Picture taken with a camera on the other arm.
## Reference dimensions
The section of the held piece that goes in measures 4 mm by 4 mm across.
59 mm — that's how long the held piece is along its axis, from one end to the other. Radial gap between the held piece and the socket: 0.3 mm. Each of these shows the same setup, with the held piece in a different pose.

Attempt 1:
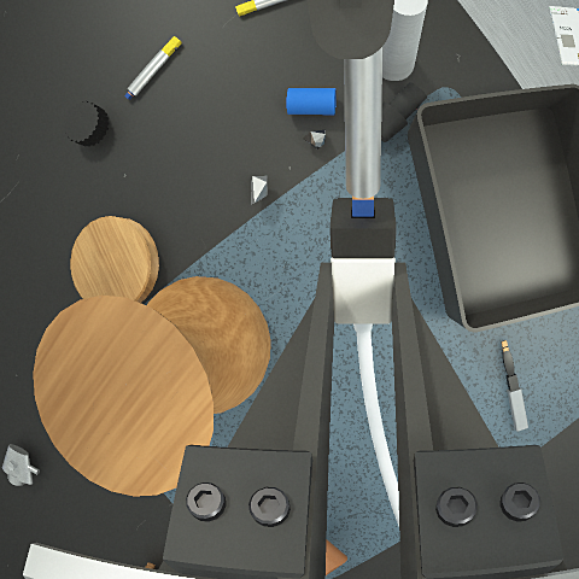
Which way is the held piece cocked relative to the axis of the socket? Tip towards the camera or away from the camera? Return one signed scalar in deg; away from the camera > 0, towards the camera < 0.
0
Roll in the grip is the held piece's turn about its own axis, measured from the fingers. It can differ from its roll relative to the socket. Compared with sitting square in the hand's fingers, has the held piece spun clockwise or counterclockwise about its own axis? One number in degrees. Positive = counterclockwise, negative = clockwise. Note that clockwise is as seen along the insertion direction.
0
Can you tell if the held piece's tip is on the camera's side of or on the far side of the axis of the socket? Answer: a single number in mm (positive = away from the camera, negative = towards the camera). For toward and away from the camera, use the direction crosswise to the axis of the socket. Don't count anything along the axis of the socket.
0.0
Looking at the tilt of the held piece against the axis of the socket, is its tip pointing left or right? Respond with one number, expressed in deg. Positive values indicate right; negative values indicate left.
0
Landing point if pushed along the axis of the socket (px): [363, 212]
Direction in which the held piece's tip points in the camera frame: [0.00, 0.79, 0.62]
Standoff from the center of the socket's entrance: 0.2 mm

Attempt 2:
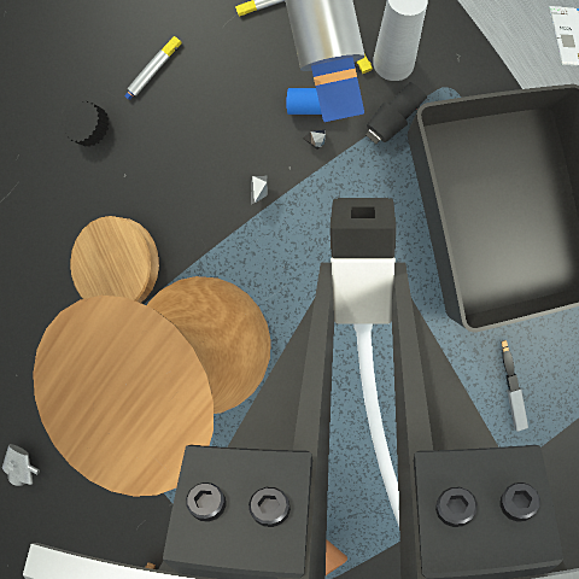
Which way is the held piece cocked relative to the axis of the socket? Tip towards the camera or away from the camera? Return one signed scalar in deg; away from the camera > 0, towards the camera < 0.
-16
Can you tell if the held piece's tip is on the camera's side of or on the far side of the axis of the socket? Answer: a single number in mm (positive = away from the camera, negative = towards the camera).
-34.6
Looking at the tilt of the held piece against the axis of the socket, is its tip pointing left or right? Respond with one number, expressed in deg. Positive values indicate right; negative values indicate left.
11
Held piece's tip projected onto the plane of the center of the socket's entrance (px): [349, 338]
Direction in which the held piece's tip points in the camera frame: [0.20, 0.91, 0.37]
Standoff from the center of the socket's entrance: 29.9 mm

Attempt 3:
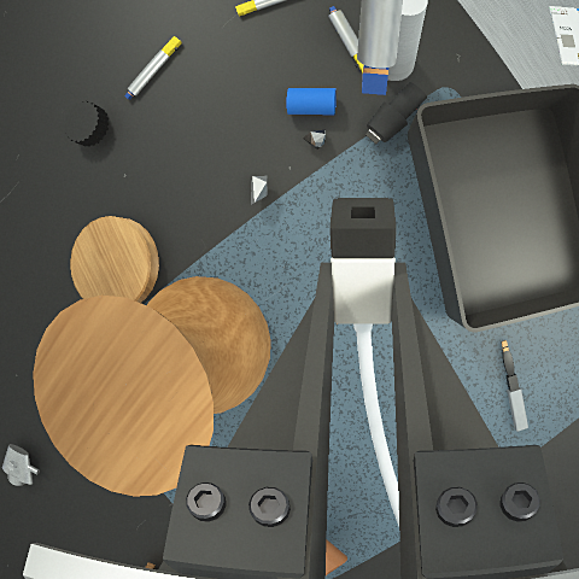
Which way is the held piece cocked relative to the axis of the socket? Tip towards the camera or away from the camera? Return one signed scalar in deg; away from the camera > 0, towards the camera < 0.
4
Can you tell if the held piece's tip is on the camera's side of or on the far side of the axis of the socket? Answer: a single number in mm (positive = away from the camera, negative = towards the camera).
-0.5
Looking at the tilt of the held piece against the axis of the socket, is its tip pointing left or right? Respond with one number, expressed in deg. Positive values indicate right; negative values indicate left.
-4
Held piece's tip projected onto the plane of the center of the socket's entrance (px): [372, 213]
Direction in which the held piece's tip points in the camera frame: [-0.08, 0.73, 0.67]
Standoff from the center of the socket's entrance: 24.2 mm

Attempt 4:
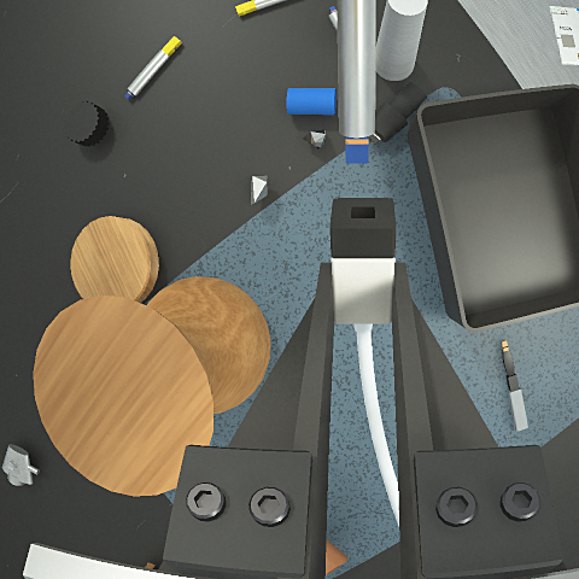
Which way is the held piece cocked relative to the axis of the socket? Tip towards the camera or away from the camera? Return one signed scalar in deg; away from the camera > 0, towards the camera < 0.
-6
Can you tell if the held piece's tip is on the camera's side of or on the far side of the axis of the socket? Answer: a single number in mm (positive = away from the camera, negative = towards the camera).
-0.3
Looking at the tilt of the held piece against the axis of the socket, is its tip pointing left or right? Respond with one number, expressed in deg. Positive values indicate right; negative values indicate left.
0
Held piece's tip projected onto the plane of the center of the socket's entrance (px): [357, 213]
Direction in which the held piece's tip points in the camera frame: [0.00, 0.84, 0.54]
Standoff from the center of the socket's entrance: 11.0 mm

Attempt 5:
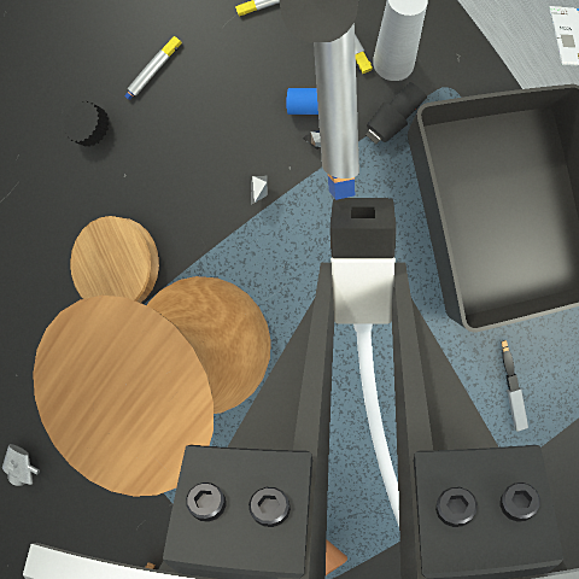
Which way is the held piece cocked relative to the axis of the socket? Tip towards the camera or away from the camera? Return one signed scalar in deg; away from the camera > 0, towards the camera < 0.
0
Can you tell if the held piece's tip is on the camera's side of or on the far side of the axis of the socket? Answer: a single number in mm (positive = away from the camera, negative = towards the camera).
3.2
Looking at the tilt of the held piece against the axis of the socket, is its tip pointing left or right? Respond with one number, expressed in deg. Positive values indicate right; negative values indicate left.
2
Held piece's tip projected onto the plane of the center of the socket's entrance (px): [342, 205]
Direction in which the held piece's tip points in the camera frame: [0.03, 0.79, 0.61]
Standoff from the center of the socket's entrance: 2.5 mm

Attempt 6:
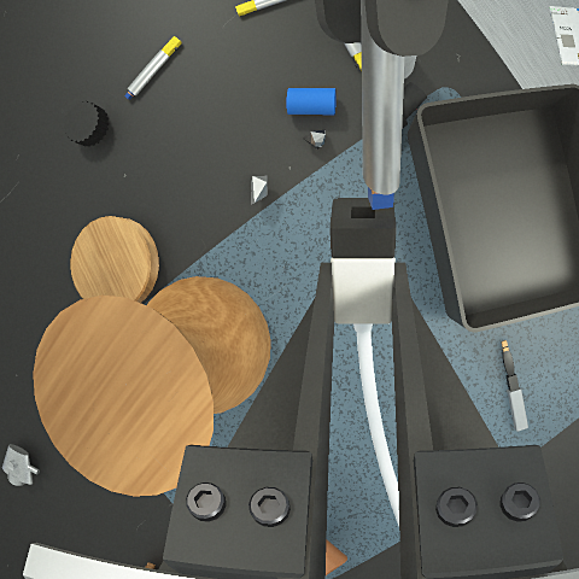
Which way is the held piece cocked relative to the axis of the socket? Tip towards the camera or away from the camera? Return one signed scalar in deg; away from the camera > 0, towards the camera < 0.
8
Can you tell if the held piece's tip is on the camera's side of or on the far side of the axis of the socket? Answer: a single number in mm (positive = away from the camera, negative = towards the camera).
-0.3
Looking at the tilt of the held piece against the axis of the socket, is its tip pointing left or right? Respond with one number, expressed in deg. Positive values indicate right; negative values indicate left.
0
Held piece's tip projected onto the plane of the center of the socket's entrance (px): [380, 213]
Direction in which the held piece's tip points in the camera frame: [0.01, 0.69, 0.73]
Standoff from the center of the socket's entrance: 2.3 mm

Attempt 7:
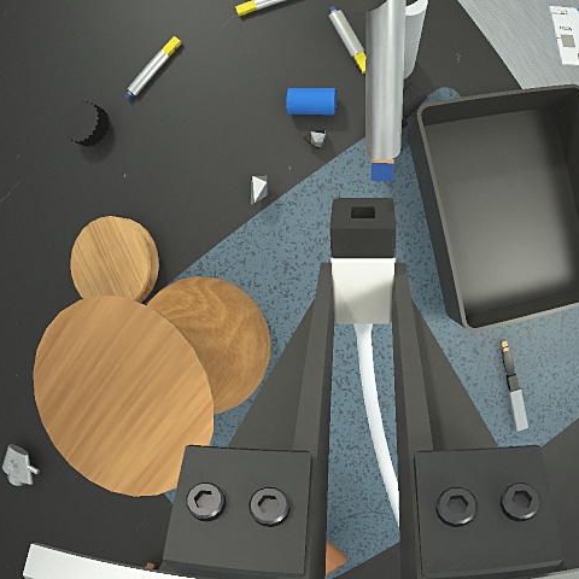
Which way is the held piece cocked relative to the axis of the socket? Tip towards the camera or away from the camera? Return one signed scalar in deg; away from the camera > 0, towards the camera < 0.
0
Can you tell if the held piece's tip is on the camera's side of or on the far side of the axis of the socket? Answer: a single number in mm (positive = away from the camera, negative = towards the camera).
0.6
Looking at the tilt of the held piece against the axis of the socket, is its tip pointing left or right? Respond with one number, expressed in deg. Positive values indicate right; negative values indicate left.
0
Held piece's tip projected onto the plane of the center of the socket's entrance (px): [381, 211]
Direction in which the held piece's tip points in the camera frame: [0.00, 0.79, 0.62]
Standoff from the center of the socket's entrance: 7.3 mm

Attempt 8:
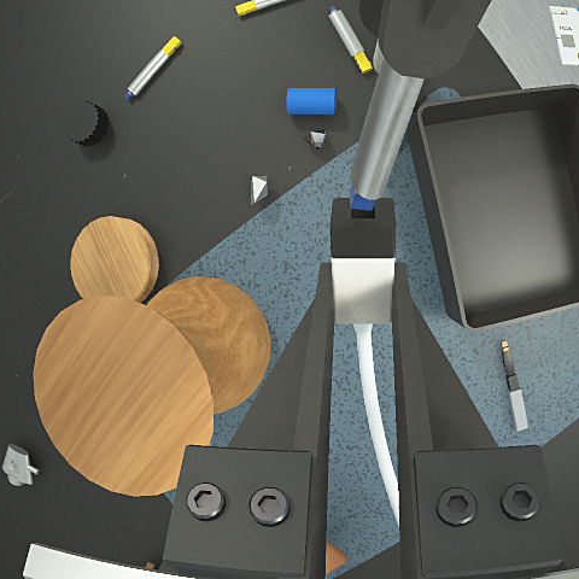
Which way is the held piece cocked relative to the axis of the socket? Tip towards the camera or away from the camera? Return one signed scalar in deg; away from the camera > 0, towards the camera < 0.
13
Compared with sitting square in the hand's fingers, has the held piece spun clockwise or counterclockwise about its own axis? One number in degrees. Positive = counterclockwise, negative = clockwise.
-8
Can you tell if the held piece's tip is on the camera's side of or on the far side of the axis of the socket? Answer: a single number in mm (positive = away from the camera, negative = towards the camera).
-1.0
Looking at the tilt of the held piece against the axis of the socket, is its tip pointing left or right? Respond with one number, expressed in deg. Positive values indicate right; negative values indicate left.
-14
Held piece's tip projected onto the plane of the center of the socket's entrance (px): [360, 214]
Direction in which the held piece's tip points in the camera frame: [-0.24, 0.61, 0.76]
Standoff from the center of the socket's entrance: 2.6 mm
